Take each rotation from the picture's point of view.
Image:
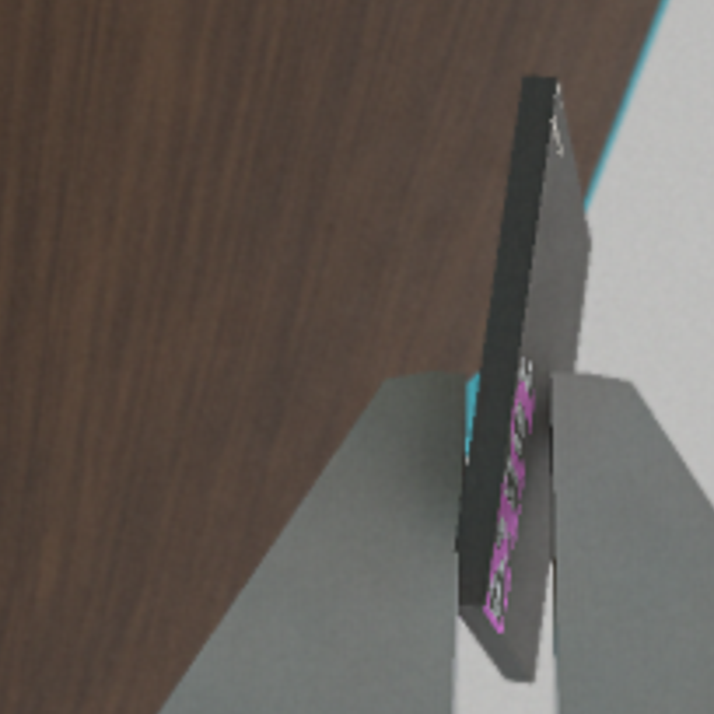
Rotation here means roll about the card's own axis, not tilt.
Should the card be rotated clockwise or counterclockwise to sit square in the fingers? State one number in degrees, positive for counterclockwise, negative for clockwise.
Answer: -7

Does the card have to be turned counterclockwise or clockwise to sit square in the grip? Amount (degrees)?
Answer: clockwise, 7 degrees
